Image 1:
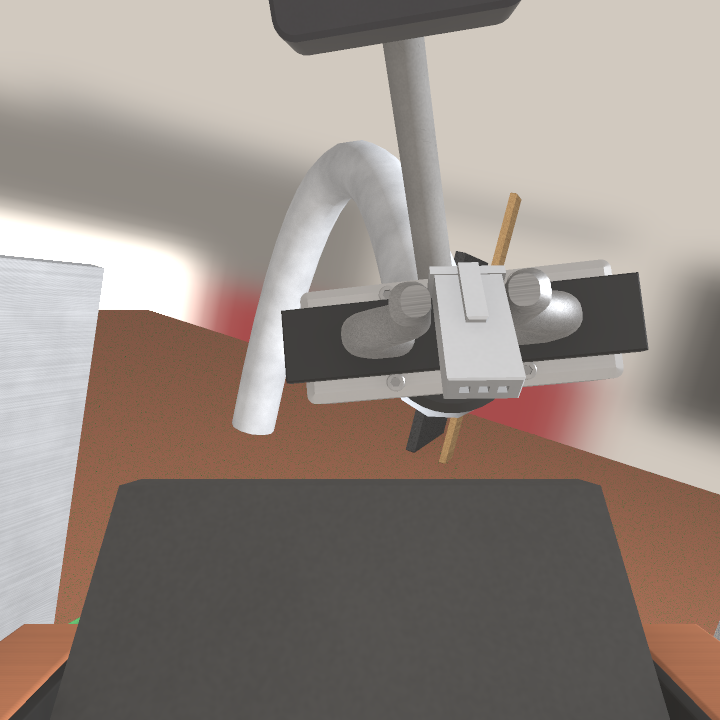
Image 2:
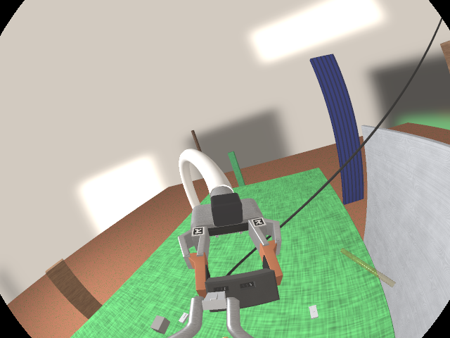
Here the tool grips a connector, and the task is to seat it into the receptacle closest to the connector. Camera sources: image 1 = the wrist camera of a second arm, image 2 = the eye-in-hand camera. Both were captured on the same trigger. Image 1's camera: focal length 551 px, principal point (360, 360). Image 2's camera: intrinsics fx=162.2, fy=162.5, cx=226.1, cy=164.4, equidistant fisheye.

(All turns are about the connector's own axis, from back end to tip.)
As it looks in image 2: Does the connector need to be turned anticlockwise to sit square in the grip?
no
